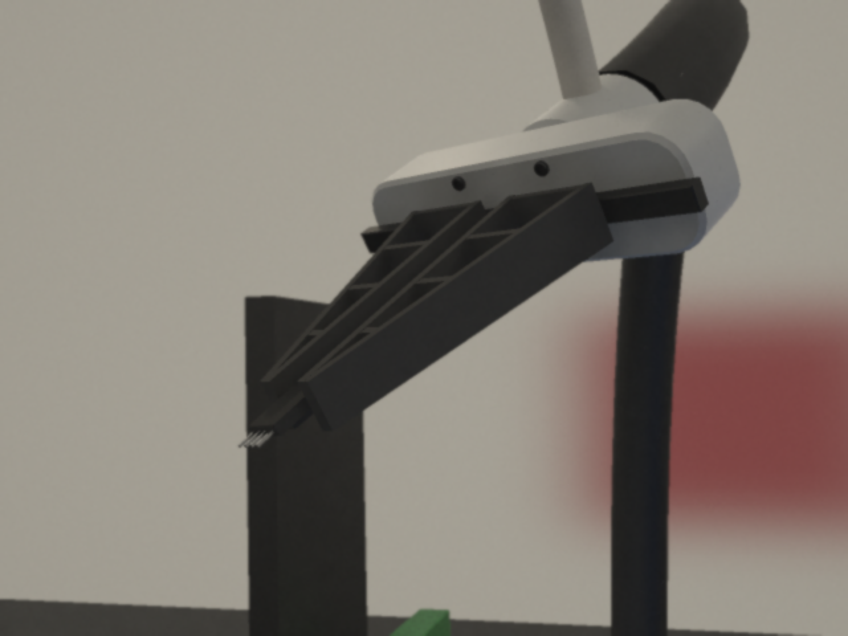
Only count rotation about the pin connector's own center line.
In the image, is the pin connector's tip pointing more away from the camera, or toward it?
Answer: toward
